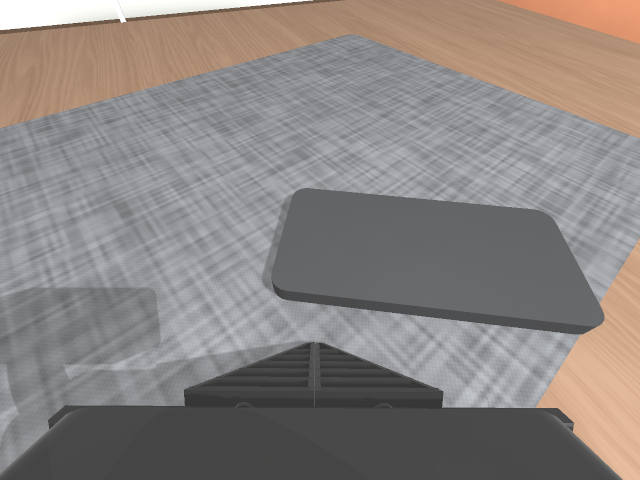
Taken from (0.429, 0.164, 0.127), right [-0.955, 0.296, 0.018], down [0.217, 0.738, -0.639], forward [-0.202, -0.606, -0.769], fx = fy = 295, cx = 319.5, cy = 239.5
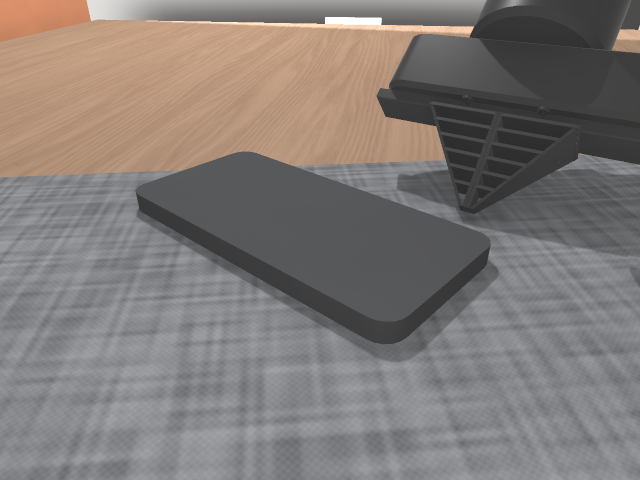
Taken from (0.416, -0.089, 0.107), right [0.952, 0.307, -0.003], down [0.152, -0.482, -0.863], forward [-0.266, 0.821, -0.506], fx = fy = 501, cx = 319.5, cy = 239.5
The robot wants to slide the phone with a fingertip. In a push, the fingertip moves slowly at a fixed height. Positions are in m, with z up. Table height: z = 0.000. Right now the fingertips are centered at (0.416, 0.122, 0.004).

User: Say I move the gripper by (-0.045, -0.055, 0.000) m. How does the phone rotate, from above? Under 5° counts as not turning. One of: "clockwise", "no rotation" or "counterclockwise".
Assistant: clockwise

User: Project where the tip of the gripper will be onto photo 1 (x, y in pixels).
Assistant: (364, 230)

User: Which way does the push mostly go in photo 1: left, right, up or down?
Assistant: up
